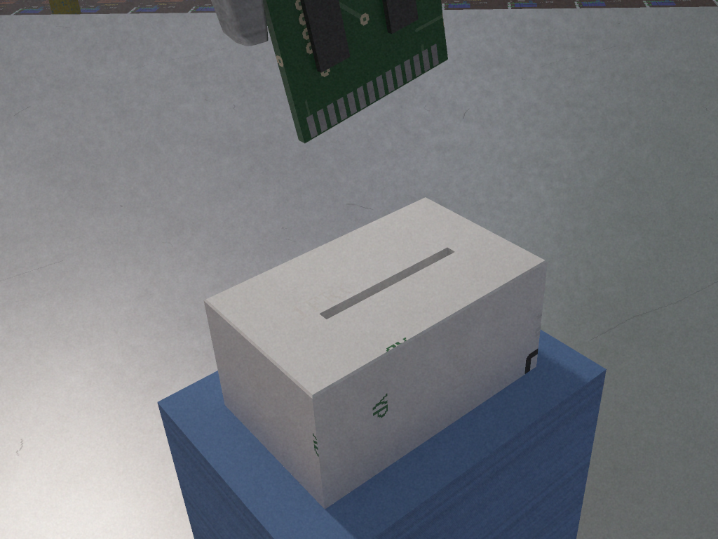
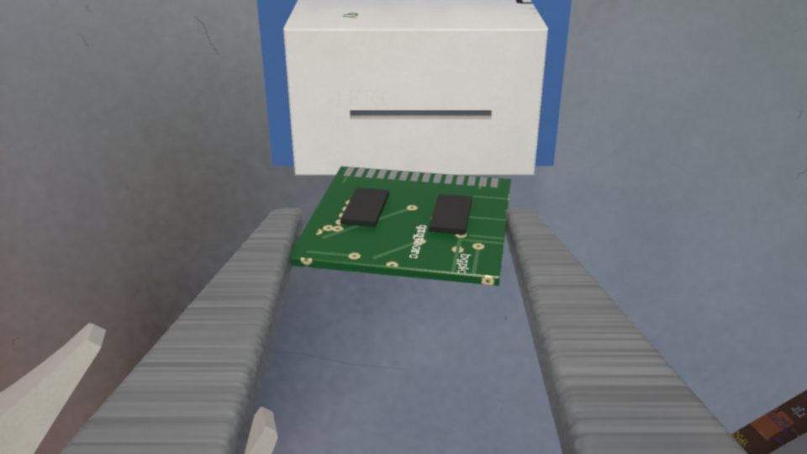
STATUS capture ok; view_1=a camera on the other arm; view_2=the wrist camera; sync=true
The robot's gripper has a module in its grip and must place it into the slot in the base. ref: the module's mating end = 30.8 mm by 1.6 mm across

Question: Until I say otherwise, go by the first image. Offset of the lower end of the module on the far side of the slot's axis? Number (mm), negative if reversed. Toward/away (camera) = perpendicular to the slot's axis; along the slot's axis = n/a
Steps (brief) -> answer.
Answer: The first image: leading end at (376, 99), slot at (390, 281)
The second image: leading end at (424, 175), slot at (420, 114)
Let g be the gap along the axis, d the offset away from the first image's camera, and s the offset to the right in the first image
s ≈ -1.3 mm
In the first image it looks 29.5 mm out along the axis: 0.81 g + 0.58 d = 29.5
In the second image it looks 10.9 mm out along the axis: 0.36 g - 0.68 d + 0.63 s = 10.9
Solving: g = 35.4 mm, d = 1.5 mm
=> 1.5

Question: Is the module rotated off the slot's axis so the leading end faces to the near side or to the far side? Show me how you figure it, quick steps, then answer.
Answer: Leading end at (376, 99)
10 mm back along its center line: (365, 41)
If it were straight, that would be at (374, 37)
The difference has a component of 2.3 px to the near side
At about 2.13 px/mm, that's 2.3 / 2.13 = 1.1 mm
Its tail end leans asin(1.1 / 10) = 6° that way, so its leading end points to the far side
=> Far side

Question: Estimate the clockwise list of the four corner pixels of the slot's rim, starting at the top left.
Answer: (319, 313), (447, 247), (455, 251), (326, 319)

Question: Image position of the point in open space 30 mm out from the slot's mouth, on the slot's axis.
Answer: (385, 132)

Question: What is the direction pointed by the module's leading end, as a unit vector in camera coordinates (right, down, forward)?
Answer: [0.18, 0.74, 0.65]

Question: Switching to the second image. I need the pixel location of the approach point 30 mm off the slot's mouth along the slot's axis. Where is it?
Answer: (423, 173)

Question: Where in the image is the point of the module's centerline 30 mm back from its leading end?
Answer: (394, 264)

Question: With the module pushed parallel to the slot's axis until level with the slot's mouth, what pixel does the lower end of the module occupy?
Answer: (420, 105)

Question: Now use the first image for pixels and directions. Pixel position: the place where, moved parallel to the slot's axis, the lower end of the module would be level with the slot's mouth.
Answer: (383, 276)
